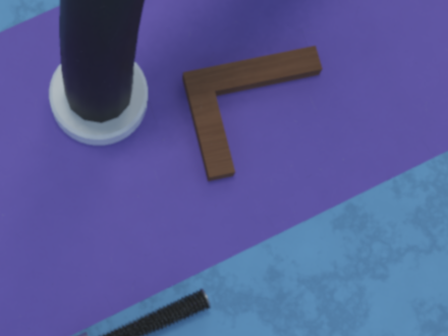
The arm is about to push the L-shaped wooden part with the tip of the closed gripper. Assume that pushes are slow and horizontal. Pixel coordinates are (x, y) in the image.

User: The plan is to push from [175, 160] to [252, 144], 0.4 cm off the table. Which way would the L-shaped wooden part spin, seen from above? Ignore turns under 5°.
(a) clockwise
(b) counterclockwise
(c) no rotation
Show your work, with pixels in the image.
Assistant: In the image, it goes mostly right.
The center of mass is at [236, 97].
The push's line passes below the center of mass.
Pushing right, below the center of mass, turns it counterclockwise.
Answer: b
